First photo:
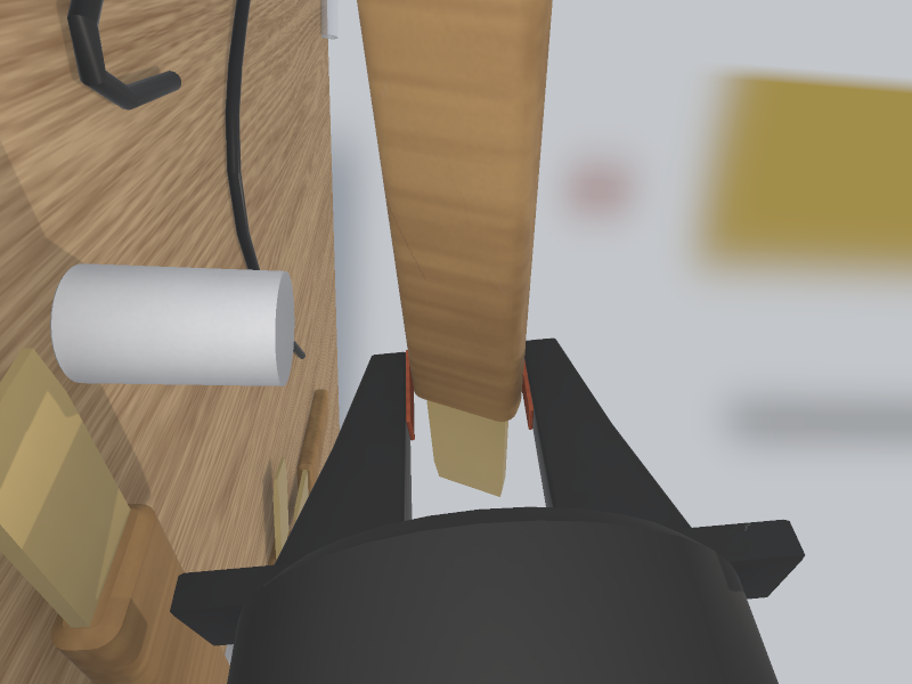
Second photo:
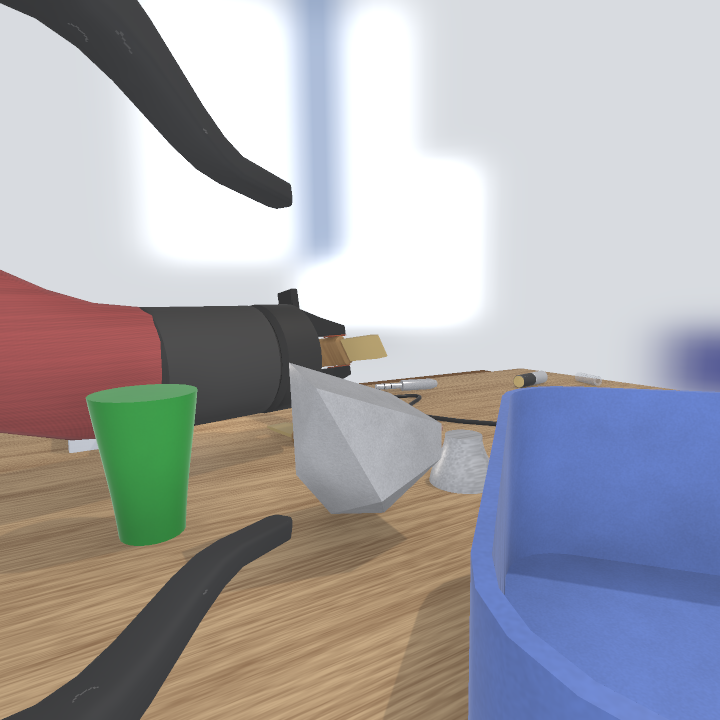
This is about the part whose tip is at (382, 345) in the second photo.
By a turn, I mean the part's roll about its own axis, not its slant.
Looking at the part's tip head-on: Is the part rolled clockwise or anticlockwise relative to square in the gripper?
anticlockwise
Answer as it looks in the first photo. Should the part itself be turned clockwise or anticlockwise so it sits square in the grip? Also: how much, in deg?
anticlockwise, 25°
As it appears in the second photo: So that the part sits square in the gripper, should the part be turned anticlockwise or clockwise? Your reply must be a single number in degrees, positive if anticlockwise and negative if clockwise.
-25
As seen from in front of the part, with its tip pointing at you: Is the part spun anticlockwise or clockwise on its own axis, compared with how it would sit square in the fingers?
anticlockwise
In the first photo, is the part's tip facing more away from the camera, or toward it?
away
